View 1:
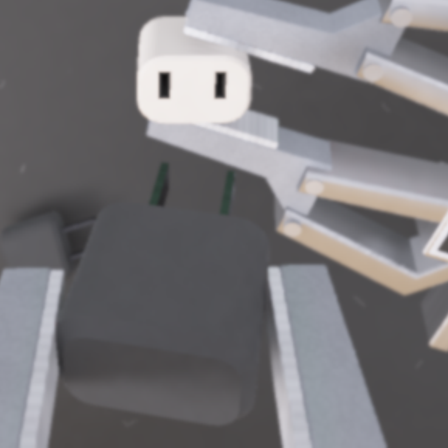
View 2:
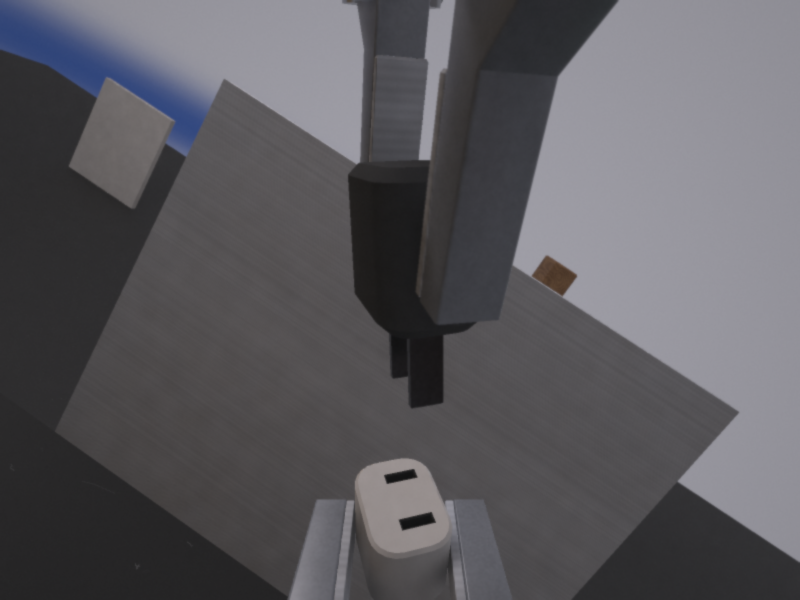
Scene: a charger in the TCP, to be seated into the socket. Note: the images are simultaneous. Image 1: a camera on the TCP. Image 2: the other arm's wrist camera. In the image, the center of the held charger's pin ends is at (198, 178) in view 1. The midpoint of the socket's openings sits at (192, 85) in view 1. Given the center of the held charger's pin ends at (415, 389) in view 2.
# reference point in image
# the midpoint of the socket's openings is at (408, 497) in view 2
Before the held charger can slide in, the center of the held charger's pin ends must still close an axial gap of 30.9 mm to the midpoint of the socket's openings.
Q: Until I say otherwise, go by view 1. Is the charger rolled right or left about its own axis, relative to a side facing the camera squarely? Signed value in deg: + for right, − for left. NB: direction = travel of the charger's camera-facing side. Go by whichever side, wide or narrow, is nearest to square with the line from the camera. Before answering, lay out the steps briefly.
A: Across its tip, its midline runs from (161, 173) to (235, 182)
Square to the camera, that would run from (162, 169) to (234, 187)
So it's rolled about 9° left
Final answer: -9

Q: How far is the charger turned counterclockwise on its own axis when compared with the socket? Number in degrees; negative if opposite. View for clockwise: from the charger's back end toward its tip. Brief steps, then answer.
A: Across its tip, its midline runs from (161, 173) to (235, 182)
Matched to the socket, that would run from (161, 173) to (235, 182)
So it's rolled about 0°
Final answer: 0
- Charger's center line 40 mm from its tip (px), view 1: (155, 362)
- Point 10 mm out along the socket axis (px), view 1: (194, 112)
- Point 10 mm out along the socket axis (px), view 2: (410, 465)
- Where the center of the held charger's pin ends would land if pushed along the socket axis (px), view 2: (409, 498)
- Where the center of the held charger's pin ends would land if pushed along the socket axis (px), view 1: (193, 85)

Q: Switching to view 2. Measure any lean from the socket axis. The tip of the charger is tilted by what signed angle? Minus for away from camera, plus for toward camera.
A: +10°

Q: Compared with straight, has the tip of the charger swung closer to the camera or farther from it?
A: closer
